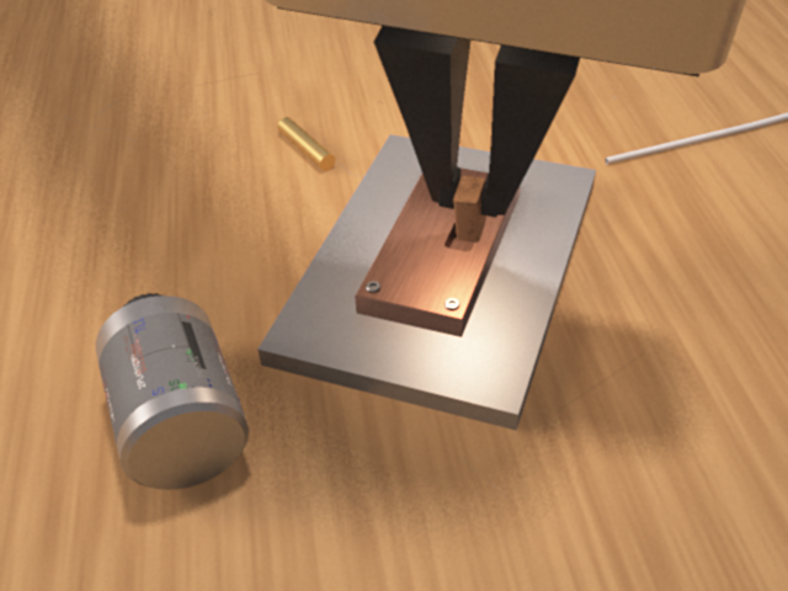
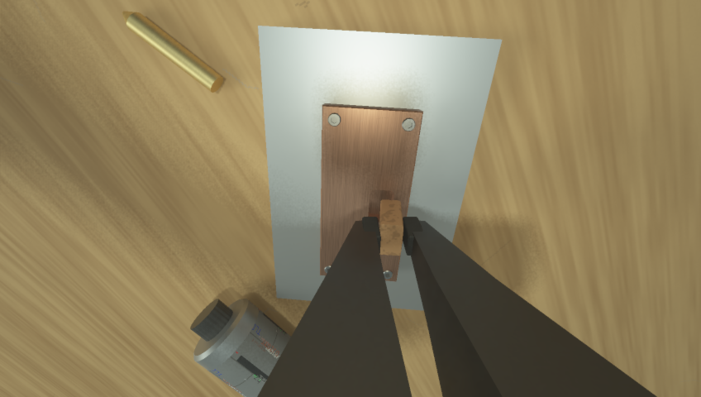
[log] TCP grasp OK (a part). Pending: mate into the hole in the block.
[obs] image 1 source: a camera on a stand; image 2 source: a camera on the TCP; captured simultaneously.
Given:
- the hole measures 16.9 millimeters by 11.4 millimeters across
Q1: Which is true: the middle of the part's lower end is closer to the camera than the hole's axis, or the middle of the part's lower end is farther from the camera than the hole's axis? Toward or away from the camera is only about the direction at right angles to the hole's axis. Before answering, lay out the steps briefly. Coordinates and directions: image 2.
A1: Image 2: leading end at (389, 214), hole at (380, 206)
Image 1: leading end at (471, 228), hole at (462, 236)
Let g be the gap along the axis, d the offset away from image 2's camera, and s the offset to the right in image 2
s ≈ 3.6 mm
In image 2 it looks 3.8 mm out along the axis: 0.43 g + 0.9 d - 0.03 s = 3.8
In image 1 it looks 3.1 mm out along the axis: 0.76 g - 0.65 d - 0.02 s = 3.1
Solving: g = 5.6 mm, d = 1.7 mm
Final answer: farther
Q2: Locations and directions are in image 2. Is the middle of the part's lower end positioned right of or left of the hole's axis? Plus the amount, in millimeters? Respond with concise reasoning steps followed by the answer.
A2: Leading end at (389, 214), hole at (380, 206)
Gap along the axis ≈ 5.6 mm
Pushed straight in, it lands at (388, 208)
Its miss has a component of 7.6 px right
Scale that way ≈ 2.1 px/mm
Offset = 7.6 / 2.1 = 3.6 mm
Final answer: right, 3.6 mm
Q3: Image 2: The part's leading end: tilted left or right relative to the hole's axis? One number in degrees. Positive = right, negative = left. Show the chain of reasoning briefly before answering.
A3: Leading end at (389, 214)
20 mm back along its center line: (390, 239)
If it were straight, that would be at (393, 237)
The difference has a component of 3.6 px left
At about 2.57 px/mm, that's 3.6 / 2.57 = 1.4 mm
Its rear end leans asin(1.4 / 20) = 4° that way, so its leading end points right
Final answer: 4
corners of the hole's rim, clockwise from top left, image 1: (455, 220), (481, 226), (470, 252), (442, 246)
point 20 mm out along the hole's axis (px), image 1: (463, 196)
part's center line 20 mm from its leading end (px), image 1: (469, 190)
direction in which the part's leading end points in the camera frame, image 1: [0.11, 0.67, 0.73]
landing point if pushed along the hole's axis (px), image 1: (471, 239)
